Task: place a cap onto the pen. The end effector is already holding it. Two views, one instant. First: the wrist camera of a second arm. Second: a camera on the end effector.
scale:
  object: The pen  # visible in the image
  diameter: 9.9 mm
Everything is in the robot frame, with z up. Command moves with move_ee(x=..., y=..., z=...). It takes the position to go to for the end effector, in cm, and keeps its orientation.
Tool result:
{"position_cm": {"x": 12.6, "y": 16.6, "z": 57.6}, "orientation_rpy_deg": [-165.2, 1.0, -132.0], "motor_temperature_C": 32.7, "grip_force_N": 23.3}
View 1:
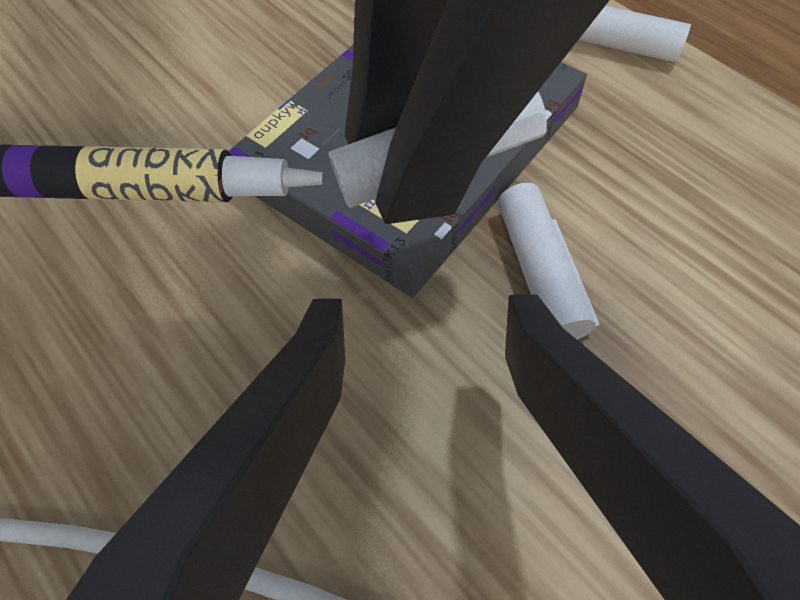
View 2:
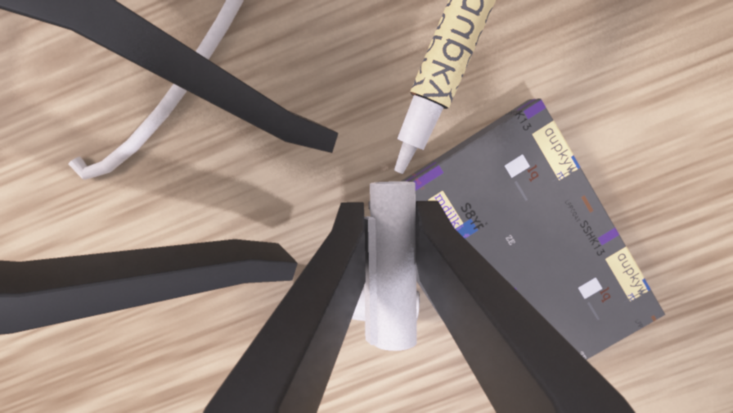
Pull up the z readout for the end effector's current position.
57.6
